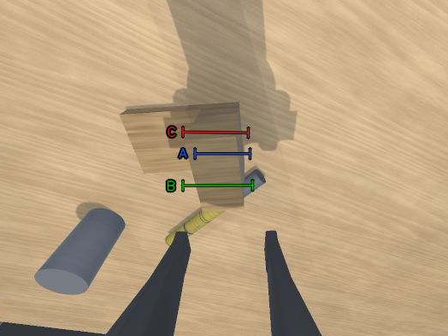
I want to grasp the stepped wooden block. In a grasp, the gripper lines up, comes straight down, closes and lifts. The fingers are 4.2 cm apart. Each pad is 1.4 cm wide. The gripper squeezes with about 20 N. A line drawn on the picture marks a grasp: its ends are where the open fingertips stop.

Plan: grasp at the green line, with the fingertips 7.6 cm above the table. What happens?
The fingers miss it, and close on air.
